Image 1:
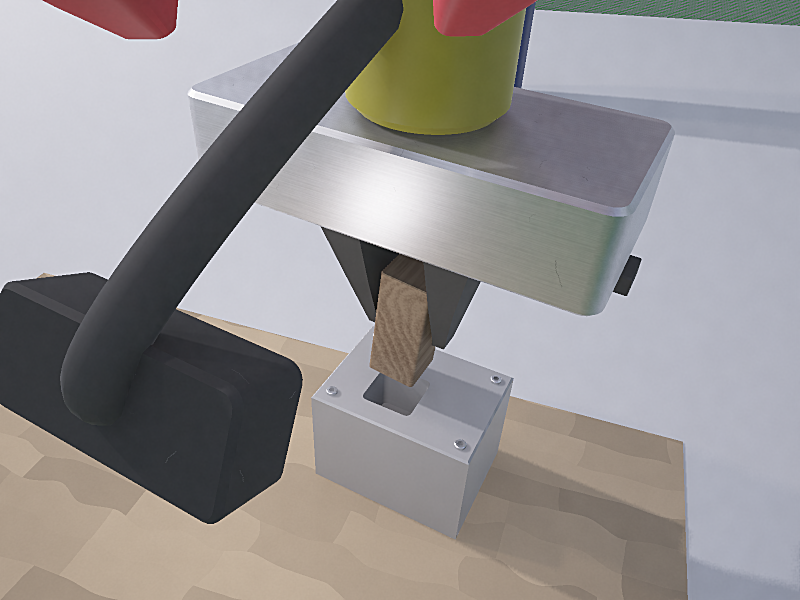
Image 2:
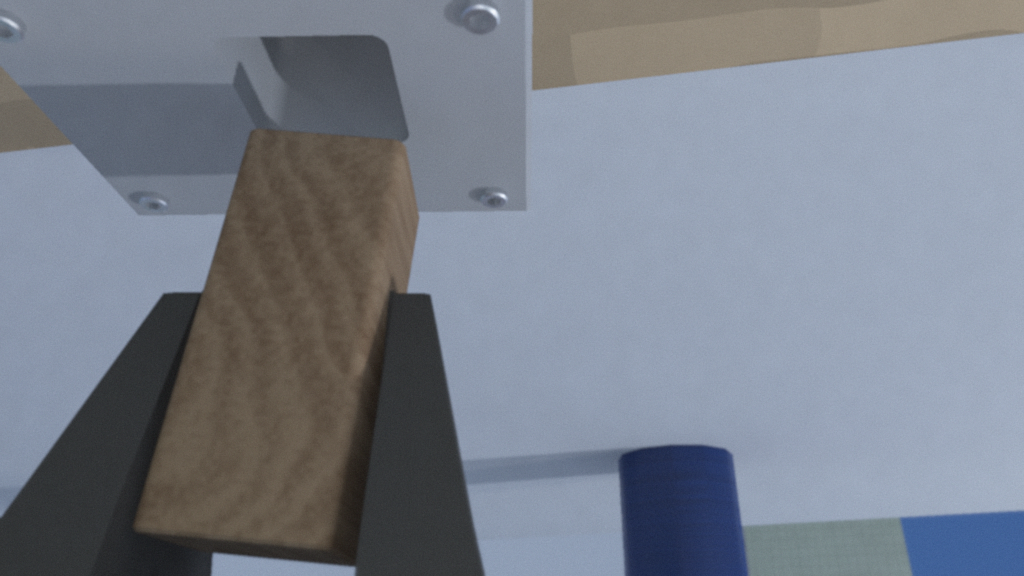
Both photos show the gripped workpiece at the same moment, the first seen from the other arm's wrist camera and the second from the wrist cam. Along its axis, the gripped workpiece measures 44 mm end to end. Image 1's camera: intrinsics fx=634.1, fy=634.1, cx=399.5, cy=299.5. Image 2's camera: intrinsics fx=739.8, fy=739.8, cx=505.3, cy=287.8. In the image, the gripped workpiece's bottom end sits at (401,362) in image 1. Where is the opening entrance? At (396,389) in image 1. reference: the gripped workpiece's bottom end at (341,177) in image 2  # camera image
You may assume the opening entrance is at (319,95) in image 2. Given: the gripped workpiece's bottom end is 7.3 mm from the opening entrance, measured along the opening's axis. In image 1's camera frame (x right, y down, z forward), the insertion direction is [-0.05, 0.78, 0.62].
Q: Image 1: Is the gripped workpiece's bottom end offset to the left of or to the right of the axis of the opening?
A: right
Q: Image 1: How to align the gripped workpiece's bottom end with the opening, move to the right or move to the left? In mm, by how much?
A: left, 1.1 mm
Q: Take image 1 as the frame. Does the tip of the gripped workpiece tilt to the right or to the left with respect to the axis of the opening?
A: left
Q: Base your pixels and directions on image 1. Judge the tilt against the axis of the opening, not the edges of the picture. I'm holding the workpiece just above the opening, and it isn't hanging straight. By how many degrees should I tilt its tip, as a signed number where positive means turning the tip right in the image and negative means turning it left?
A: 4.5°
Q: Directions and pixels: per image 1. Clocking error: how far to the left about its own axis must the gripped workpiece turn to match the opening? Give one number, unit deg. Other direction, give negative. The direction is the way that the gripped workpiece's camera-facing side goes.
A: -1.9
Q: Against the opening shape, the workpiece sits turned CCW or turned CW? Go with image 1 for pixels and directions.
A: CW
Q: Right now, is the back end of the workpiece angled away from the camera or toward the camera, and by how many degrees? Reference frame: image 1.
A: Toward the camera, 2.5 degrees
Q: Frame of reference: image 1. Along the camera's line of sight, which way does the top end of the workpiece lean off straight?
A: Toward the camera
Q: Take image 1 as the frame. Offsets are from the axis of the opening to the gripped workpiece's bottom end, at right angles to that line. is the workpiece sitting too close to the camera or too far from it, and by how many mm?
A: too far from the camera, 6.9 mm
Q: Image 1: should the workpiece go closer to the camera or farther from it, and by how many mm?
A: closer to the camera, 6.9 mm
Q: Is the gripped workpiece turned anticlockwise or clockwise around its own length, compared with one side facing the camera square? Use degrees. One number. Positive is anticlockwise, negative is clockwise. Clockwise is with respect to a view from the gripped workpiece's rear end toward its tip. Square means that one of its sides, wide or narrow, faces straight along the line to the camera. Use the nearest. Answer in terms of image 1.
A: -21.5
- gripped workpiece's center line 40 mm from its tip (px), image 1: (416,279)
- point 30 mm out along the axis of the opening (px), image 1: (400,328)
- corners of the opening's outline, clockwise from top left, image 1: (385,364), (431,382), (408,417), (360,397)
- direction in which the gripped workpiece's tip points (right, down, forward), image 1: [-0.12, 0.75, 0.65]
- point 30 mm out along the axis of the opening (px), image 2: (287,324)
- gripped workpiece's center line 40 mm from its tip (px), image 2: (267,504)
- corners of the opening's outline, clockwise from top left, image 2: (207,37), (385,34), (411,142), (265,145)
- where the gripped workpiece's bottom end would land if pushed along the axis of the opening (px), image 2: (346,129)
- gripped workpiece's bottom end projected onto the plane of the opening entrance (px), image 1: (400,376)
